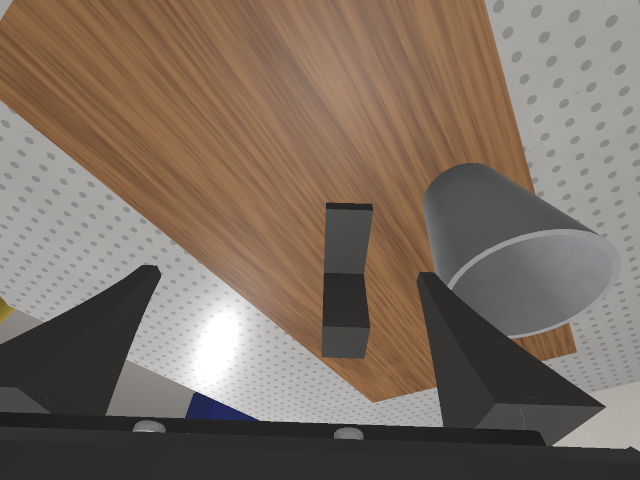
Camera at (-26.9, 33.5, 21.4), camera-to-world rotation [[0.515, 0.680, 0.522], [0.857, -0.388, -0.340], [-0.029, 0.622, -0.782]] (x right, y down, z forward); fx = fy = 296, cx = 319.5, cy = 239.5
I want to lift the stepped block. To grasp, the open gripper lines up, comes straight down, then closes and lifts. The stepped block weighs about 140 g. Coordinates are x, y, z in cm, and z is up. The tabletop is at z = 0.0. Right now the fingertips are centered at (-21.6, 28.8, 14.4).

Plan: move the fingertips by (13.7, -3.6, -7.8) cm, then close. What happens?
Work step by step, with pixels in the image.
Open fingertips: (305, 323) and (410, 326)
Their height above the table: 6.7 cm
Way in: clear.
The fingers overlap it by 0.4 cm from their tips.
Width at the pads: 3.8 cm
Once gripped, the pads press on it about 5° from head-on.
Weight: about 140 g
Center of mass: (343, 297), 0.9 cm horizontally from the middle of where it's gripped
The pads can hold that.
Answer: It's held firmly, and lifts cleanly.

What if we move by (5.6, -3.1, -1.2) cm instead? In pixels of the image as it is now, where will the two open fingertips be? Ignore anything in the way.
(216, 346) and (389, 351)

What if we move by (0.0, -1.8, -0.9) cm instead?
(138, 269) and (365, 275)

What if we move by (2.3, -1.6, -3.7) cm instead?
(208, 257) and (384, 261)

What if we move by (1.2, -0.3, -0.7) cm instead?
(186, 279) and (415, 284)

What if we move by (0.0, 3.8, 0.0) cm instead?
(248, 223) and (548, 230)

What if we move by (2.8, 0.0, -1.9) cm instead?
(230, 279) and (430, 284)

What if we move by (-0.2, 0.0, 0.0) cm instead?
(153, 265) and (415, 272)

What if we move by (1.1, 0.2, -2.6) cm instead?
(210, 240) and (416, 245)
